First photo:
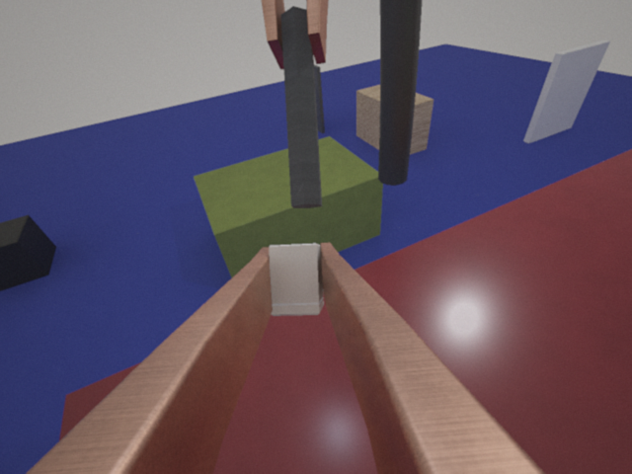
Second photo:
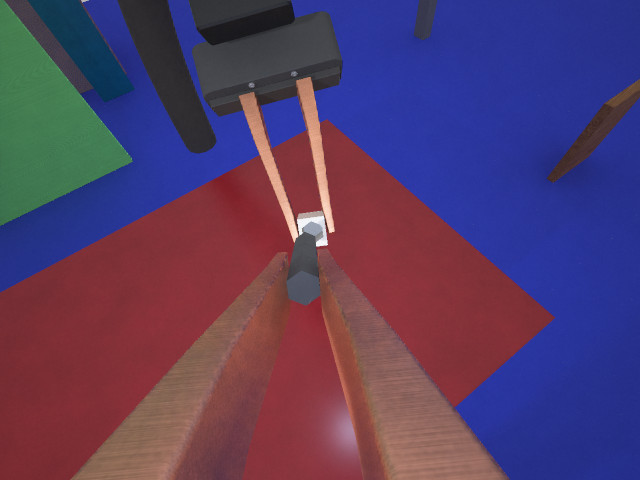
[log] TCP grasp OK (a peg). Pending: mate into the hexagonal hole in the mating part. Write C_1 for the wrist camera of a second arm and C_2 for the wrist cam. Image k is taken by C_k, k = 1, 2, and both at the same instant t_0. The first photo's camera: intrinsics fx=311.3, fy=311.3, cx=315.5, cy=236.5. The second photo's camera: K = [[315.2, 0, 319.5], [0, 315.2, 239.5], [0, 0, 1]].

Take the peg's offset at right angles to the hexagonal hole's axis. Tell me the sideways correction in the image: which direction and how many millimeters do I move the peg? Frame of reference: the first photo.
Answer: Left, 5.4 mm

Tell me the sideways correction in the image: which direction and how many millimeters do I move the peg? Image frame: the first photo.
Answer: Left, 5.4 mm

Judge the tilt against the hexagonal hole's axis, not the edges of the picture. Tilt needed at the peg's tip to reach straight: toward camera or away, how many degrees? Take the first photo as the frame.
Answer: Toward, 2°

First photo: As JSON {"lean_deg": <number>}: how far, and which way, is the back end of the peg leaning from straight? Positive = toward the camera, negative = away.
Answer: {"lean_deg": 2}

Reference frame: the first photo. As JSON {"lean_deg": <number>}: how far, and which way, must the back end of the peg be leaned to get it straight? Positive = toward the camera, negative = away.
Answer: {"lean_deg": -2}

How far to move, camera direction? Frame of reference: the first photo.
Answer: 1.9 mm toward the camera.

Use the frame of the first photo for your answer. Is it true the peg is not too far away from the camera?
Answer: No
